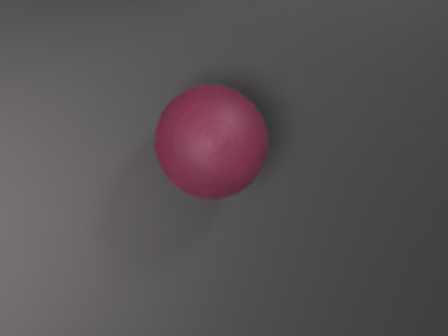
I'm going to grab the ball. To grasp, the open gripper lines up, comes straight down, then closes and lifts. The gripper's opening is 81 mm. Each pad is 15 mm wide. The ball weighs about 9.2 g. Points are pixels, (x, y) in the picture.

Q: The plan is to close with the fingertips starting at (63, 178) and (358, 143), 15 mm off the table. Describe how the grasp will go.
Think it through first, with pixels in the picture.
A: Way in: clear.
The fingers overlap it by 16 mm from their tips.
Width at the pads: 30 mm
Once gripped, the pads press on it head-on.
Weight: about 9.2 g
Center of mass: (210, 141), 5 mm horizontally from the middle of where it's gripped
The pads can hold that.
Answer: It's held firmly, and lifts cleanly.
